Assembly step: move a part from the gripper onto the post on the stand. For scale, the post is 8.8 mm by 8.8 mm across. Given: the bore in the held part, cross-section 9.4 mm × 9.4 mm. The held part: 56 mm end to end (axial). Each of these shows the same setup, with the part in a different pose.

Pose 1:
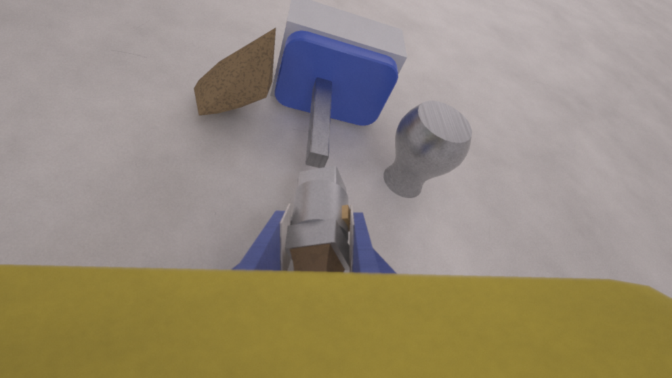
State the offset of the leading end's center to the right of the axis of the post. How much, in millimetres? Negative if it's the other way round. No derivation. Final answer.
+3.1

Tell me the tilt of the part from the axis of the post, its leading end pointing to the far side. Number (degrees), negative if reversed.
0

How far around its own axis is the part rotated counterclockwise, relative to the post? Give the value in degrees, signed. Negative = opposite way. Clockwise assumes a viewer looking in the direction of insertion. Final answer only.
+34

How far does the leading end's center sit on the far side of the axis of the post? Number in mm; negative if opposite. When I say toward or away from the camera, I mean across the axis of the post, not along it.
+2.4
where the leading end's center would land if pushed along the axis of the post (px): [323, 164]
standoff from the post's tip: 9.6 mm

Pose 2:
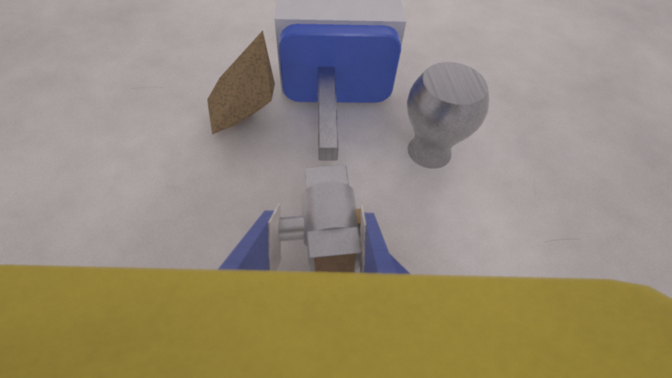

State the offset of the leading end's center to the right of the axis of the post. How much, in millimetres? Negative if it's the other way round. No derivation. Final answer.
-1.4

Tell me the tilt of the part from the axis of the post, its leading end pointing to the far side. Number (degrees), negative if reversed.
-7

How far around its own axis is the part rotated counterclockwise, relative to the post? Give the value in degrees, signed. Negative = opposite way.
+2

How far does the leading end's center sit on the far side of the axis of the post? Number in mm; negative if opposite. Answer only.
-0.5
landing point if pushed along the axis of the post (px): [325, 153]
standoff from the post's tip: 12.3 mm

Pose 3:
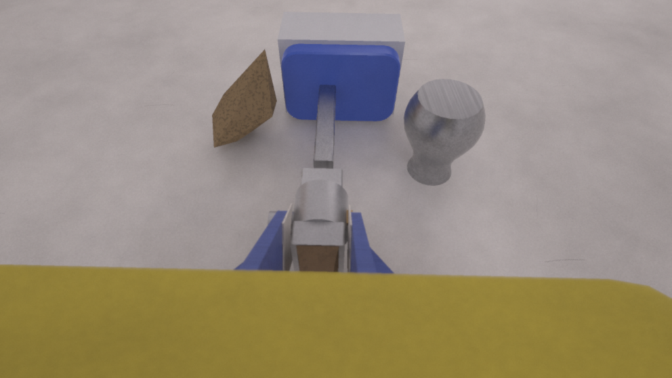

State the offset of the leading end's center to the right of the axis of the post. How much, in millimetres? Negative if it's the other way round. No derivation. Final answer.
0.0

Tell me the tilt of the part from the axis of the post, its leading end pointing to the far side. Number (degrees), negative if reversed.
0

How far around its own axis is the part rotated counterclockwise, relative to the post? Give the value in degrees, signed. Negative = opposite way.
0

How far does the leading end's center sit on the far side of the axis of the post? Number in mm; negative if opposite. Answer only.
0.0
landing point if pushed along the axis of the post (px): [323, 167]
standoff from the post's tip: 8.0 mm

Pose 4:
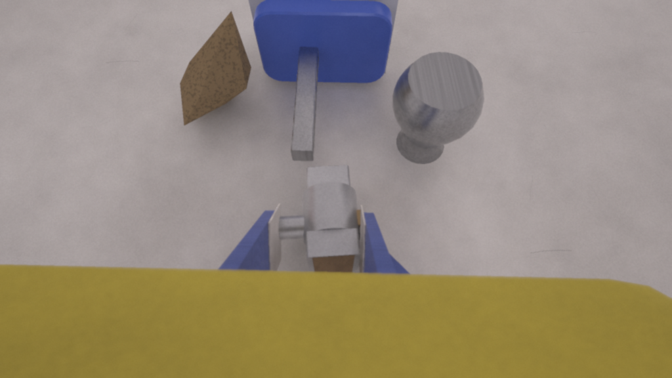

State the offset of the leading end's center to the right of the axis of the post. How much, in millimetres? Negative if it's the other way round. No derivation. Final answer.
+10.9

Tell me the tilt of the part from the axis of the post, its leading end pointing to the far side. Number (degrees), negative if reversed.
+3

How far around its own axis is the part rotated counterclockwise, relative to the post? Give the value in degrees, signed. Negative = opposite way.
0

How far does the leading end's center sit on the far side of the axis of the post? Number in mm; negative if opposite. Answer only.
+6.2
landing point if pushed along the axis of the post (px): [328, 164]
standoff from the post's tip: 5.4 mm
